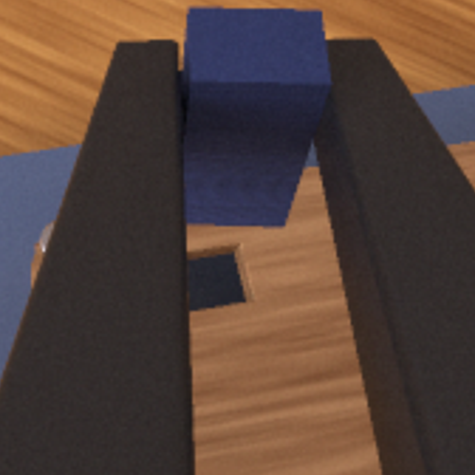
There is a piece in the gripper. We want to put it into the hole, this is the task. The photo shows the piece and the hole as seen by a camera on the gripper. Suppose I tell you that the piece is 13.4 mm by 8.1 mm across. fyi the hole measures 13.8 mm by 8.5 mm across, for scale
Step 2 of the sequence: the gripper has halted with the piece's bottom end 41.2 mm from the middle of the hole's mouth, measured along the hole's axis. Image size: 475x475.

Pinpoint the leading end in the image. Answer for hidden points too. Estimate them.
(227, 192)
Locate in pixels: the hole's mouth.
(204, 278)
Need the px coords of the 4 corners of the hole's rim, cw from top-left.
(155, 257), (240, 243), (254, 300), (167, 315)
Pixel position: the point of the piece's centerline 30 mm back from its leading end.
(250, 78)
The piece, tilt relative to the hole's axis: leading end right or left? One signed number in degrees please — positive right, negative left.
4
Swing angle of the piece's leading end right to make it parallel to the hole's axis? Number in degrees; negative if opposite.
-4
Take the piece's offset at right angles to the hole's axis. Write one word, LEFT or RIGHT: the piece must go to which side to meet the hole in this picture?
RIGHT
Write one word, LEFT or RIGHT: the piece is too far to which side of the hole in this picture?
LEFT
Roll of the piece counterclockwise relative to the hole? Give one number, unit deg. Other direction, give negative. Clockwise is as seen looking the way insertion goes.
-12
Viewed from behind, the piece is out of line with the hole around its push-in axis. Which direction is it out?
Clockwise
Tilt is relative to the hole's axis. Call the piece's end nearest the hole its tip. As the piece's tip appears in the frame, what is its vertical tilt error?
Tip tilted down
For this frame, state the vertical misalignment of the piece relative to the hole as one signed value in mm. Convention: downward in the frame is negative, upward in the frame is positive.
+1.0 mm
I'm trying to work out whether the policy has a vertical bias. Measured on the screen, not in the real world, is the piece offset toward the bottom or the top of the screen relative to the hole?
Top
